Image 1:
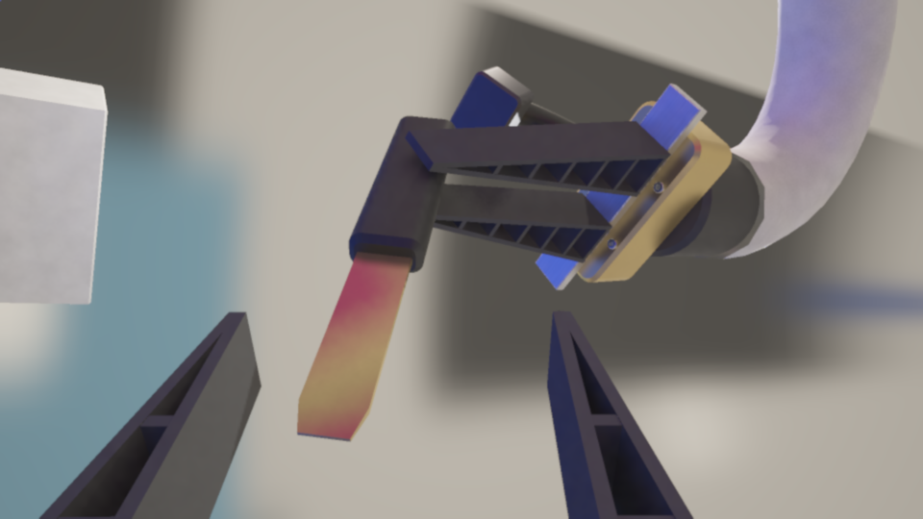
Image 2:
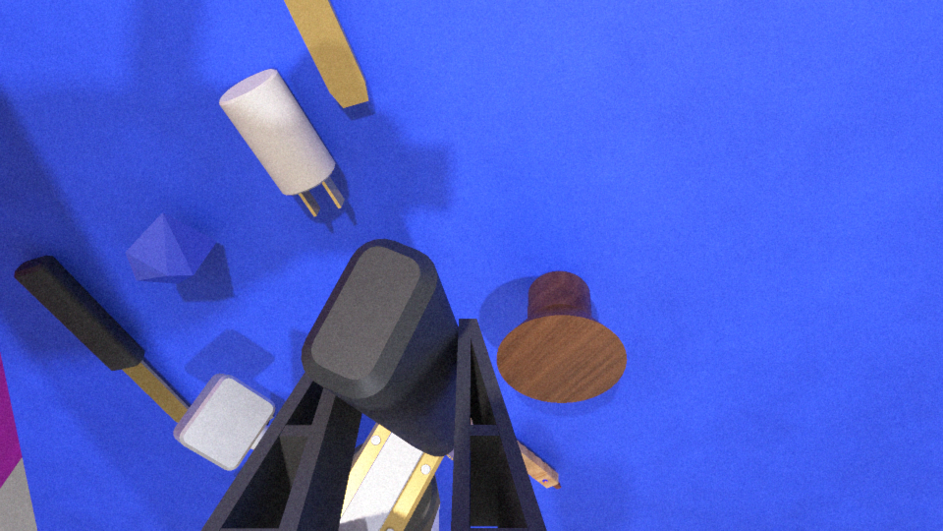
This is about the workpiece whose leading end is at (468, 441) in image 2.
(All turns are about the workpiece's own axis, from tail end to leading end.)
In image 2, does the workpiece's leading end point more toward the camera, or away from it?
away

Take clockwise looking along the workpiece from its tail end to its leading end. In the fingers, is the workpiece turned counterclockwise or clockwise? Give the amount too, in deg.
25.0° clockwise
